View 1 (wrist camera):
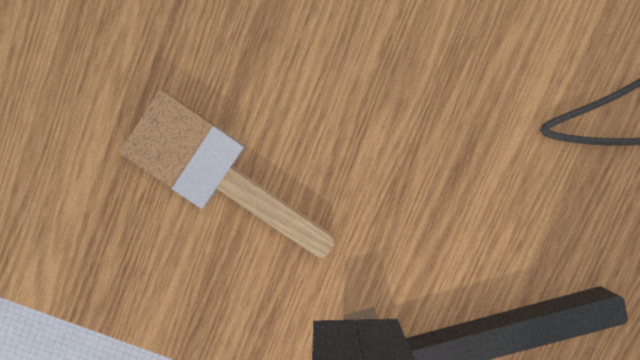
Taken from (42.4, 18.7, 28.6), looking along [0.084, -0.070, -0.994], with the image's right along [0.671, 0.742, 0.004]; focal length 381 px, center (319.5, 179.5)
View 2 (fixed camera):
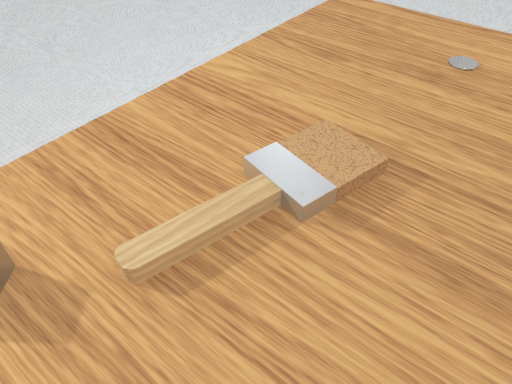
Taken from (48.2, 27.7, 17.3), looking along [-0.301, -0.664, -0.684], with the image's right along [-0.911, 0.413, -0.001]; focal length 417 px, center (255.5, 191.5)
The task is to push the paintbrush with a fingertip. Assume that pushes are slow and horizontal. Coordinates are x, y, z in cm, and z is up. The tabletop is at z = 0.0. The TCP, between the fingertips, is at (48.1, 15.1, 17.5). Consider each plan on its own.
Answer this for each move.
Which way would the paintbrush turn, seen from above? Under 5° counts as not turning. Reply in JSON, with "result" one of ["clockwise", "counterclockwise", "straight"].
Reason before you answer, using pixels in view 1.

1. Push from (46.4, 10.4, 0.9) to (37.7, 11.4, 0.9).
Center of mass: (217, 172)
Path: (271, 252) to (199, 157)
Looking along the push, its line passes 0.4 cm left of the center of mass.
That leaves almost no lever to turn it.
Answer: {"result": "straight"}

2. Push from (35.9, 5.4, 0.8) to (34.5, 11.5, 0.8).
Center of mass: (217, 172)
Path: (124, 194) to (169, 124)
Looking along the push, its line passes 4.7 cm left of the center of mass.
Pushing on the left turns it clockwise.
Answer: {"result": "clockwise"}

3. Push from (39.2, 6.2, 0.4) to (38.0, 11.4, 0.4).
Center of mass: (217, 172)
Path: (165, 218) to (204, 160)
Looking along the push, its line passes 1.3 cm left of the center of mass.
Pushing on the left turns it clockwise.
Answer: {"result": "clockwise"}

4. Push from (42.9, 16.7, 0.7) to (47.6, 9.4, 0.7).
Center of mass: (217, 172)
Path: (301, 161) to (273, 272)
Looking along the push, its line passes 5.8 cm left of the center of mass.
Pushing on the left turns it clockwise.
Answer: {"result": "clockwise"}

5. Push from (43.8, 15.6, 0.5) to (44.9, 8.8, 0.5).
Center of mass: (217, 172)
Path: (299, 180) to (243, 251)
Looking along the push, its line passes 5.1 cm left of the center of mass.
Pushing on the left turns it clockwise.
Answer: {"result": "clockwise"}
